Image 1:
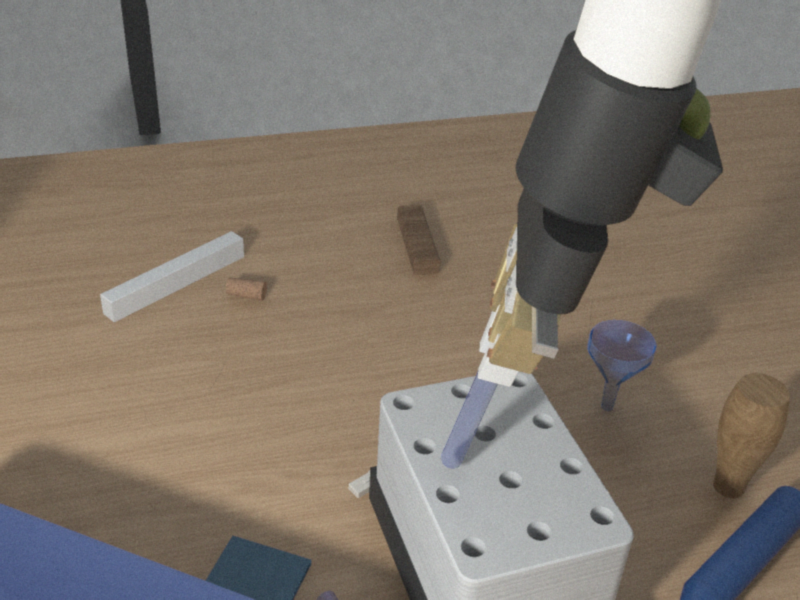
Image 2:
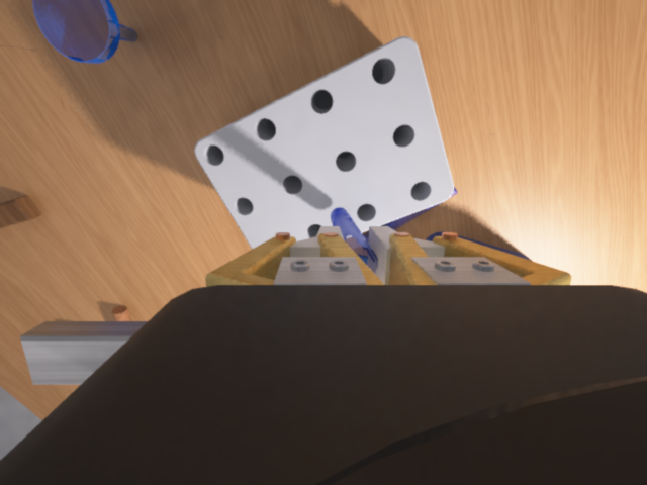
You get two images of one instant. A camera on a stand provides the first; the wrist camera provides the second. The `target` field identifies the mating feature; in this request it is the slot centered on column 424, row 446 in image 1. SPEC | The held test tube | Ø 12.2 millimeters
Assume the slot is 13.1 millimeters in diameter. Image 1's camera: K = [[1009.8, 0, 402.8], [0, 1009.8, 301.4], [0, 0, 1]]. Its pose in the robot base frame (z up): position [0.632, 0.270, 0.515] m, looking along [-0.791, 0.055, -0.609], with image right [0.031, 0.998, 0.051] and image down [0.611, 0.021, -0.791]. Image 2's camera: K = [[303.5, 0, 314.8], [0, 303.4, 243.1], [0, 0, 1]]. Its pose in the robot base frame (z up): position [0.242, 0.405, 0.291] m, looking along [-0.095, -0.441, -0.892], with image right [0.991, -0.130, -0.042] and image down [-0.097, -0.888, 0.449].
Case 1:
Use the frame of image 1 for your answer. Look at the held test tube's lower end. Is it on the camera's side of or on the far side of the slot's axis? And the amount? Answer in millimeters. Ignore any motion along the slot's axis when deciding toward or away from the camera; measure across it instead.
Camera's side, 16 mm
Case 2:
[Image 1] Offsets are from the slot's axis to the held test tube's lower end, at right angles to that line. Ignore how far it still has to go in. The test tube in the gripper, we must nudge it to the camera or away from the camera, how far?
Away from the camera, 16 mm.
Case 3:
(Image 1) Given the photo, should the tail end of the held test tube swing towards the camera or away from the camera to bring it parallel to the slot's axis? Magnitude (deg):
Away, 2°
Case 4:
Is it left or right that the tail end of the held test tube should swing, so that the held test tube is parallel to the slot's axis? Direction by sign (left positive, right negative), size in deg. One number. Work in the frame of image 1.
12
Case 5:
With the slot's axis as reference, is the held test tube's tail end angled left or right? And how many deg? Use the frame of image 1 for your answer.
Right, 12°
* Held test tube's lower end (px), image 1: (450, 460)
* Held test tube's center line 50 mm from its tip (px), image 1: (477, 401)
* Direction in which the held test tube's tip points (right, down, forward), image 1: [-0.25, 0.73, 0.64]
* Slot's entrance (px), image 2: (316, 232)
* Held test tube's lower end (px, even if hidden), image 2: (339, 216)
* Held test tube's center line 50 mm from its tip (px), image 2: (346, 232)
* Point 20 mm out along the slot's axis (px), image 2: (315, 245)
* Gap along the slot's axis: 7 mm
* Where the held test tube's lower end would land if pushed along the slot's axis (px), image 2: (338, 212)
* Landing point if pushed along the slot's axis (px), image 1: (449, 468)
